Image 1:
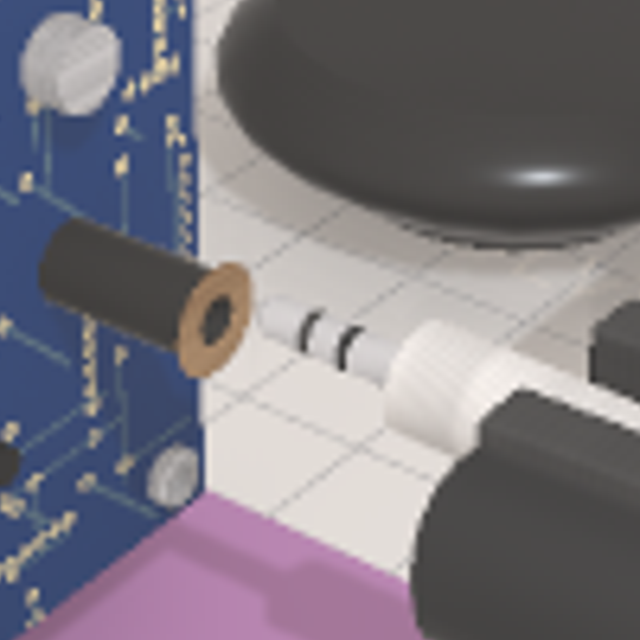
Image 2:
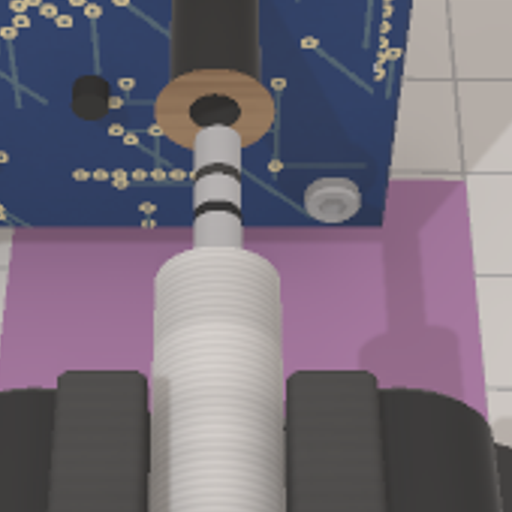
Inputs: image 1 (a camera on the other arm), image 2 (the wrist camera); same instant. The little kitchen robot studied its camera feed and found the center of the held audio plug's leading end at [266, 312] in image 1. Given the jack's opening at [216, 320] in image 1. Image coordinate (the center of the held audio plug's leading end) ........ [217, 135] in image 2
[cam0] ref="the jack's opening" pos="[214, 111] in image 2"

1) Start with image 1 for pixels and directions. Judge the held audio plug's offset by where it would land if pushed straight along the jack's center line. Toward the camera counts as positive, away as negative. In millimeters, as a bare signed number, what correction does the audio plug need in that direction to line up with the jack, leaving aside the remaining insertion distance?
-1
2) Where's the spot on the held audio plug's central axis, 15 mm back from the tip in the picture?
[428, 381]
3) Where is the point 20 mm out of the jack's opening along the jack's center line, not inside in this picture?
[429, 407]
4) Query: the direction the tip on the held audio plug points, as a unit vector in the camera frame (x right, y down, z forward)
[-0.82, -0.40, 0.41]
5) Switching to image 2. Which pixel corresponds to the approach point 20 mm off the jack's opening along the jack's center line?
[214, 315]
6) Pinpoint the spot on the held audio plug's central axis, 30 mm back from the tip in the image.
[217, 481]
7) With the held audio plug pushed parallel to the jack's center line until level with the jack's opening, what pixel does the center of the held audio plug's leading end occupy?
[217, 90]
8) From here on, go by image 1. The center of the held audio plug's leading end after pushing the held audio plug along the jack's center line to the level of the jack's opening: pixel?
[217, 292]
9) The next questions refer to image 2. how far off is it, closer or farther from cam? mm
closer, 2 mm
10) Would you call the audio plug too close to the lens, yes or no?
Yes
